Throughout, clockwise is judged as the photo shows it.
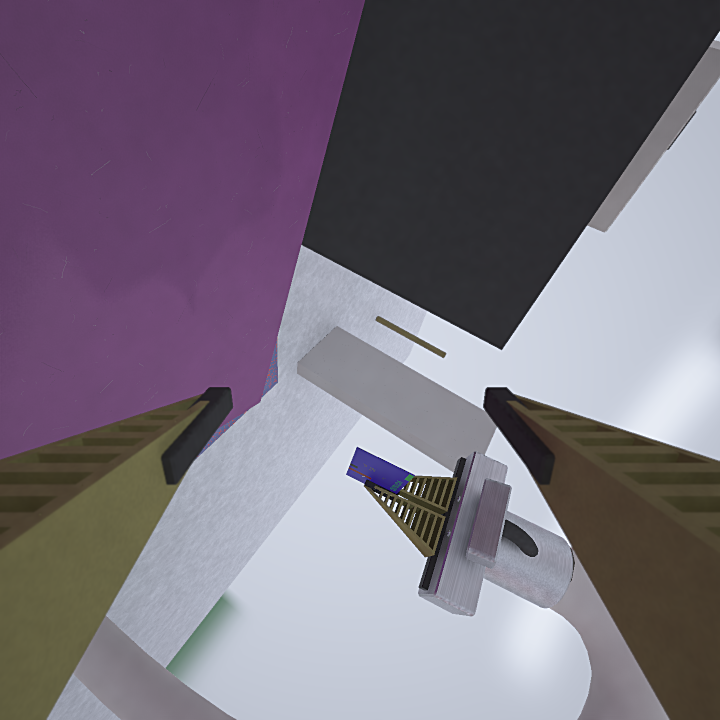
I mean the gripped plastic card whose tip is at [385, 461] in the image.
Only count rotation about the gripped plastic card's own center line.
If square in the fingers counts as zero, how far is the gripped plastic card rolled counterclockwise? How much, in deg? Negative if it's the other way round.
0
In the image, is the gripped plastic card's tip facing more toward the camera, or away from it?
Toward
